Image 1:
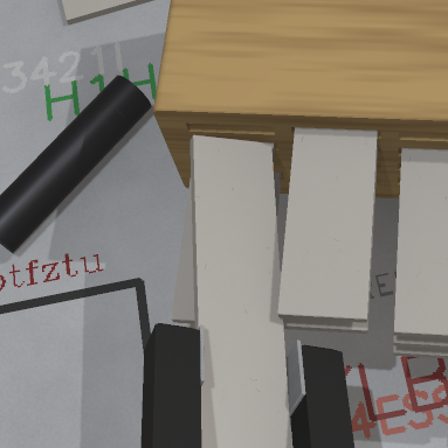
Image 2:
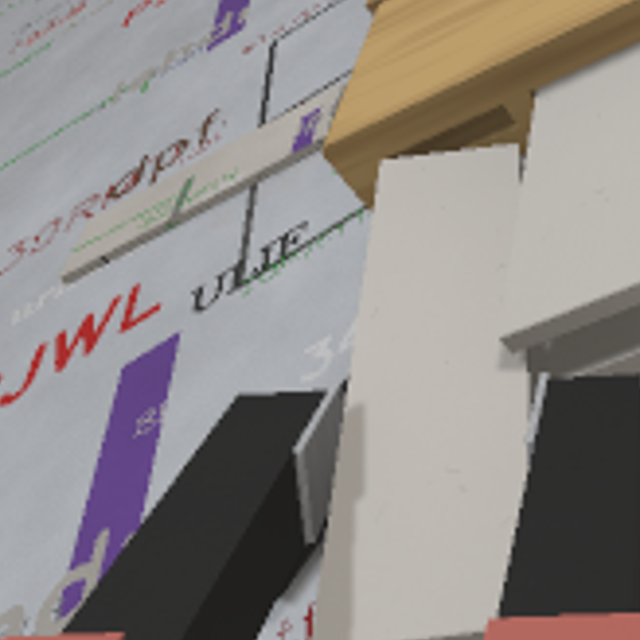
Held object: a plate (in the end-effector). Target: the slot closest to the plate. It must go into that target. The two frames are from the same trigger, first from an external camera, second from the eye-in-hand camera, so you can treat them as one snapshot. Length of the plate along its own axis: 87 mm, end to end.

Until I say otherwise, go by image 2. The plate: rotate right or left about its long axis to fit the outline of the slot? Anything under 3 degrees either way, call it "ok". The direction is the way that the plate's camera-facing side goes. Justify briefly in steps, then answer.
Across its tip, its midline runs from (382, 168) to (519, 150)
Matched to the slot, that would run from (393, 191) to (509, 127)
So it's rolled about 25° right
=> left
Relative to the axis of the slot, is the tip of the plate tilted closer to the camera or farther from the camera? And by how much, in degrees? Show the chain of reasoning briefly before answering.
If it were straight, the plate would be seen about 39° from end-on
It's seen about 33° from end-on
Its rear end leans 39 - 33 = 6° closer to the camera, so its tip points farther from the camera
=> farther, 6 degrees
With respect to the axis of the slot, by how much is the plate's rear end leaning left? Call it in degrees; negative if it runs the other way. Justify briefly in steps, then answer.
Tip at (451, 159)
50 mm back along its center line: (439, 379)
If it were straight, that would be at (391, 403)
The difference has a component of 40.8 px right
At about 7.96 px/mm, that's 40.8 / 7.96 = 5.1 mm
Its rear end leans asin(5.1 / 50) = 6° that way, so its tip points left
=> -6
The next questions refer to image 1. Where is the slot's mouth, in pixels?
(230, 129)
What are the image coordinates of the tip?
(231, 141)
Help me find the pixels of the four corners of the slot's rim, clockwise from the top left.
(185, 123), (273, 126), (274, 134), (188, 131)
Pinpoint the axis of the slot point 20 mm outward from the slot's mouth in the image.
(222, 195)
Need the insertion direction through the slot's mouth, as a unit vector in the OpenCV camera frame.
[0.08, -0.90, 0.42]
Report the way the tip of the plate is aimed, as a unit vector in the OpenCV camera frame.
[-0.07, -0.89, 0.44]
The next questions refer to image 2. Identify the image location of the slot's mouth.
(449, 143)
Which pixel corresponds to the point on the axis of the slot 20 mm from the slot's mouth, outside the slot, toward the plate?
(428, 224)
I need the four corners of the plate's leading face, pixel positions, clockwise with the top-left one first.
(380, 159), (518, 142), (521, 159), (383, 176)
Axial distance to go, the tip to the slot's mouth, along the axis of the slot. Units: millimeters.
3.4 mm
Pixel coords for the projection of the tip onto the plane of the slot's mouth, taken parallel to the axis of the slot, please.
(454, 146)
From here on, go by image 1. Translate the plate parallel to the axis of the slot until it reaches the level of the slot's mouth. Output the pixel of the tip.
(232, 130)
